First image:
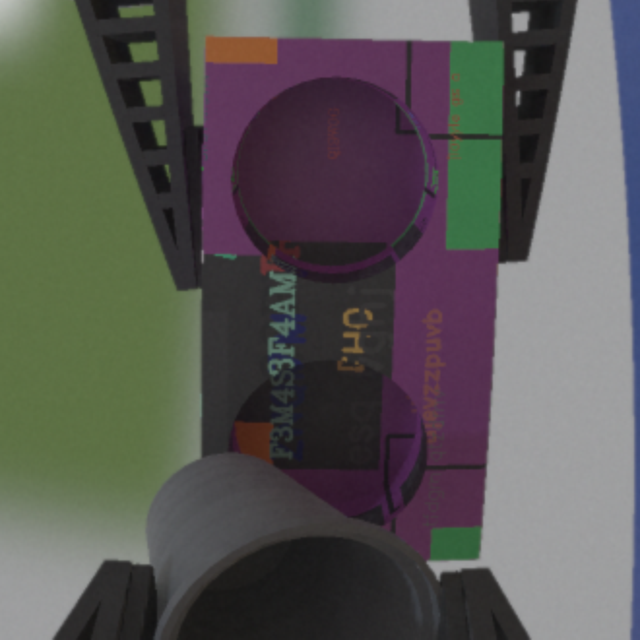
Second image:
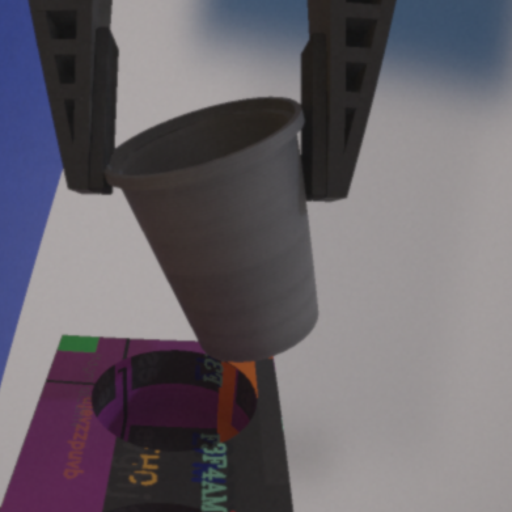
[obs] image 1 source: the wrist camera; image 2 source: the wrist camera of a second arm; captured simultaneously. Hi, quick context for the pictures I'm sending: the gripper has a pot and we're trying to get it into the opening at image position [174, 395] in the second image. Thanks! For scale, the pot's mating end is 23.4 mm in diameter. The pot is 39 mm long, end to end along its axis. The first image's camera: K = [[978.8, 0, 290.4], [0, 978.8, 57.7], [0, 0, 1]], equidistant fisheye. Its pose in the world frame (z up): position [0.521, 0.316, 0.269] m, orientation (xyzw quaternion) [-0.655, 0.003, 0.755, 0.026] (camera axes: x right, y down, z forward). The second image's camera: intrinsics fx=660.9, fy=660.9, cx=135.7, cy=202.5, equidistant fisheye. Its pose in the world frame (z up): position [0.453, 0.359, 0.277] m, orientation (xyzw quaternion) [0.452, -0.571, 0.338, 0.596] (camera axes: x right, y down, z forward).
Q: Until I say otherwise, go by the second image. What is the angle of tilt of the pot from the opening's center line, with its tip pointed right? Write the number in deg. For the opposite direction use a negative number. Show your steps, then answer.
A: Tip at (258, 323)
30 mm back along its center line: (214, 179)
If it were straight, that would be at (269, 172)
The difference has a component of 54.7 px left
At about 5.86 px/mm, that's 54.7 / 5.86 = 9.3 mm
Its rear end leans asin(9.3 / 30) = 18° that way, so its tip points right
Final answer: 18
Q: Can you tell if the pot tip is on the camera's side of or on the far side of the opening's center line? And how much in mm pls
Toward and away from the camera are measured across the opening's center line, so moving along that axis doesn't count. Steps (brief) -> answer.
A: The second image: tip at (258, 323), opening at (174, 395)
The first image: tip at (224, 525), opening at (328, 454)
Let g be the gap along the axis, d the offset away from the second image's camera, and s the offset to the right in the second image
s ≈ 14.9 mm
In the second image it looks 13.7 mm out along the axis: 0.79 g + 0.61 d - 0.05 s = 13.7
In the first image it looks 9.8 mm out along the axis: 0.36 g + 0.92 d - 0.13 s = 9.8
Solving: g = 12.1 mm, d = 8.0 mm
Final answer: far side, 8.0 mm
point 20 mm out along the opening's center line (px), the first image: (332, 504)
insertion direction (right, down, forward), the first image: [0.01, 0.04, 1.00]
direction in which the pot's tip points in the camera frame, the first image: [-0.30, 0.04, 0.95]
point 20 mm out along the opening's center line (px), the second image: (176, 304)
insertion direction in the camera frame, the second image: [0.01, 0.93, 0.36]
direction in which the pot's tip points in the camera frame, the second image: [0.32, 0.89, 0.32]
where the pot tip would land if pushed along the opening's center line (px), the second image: (253, 375)
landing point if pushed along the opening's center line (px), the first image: (230, 493)
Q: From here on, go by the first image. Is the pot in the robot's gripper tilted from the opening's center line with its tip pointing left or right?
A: left
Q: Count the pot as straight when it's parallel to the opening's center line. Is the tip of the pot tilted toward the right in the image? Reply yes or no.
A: no
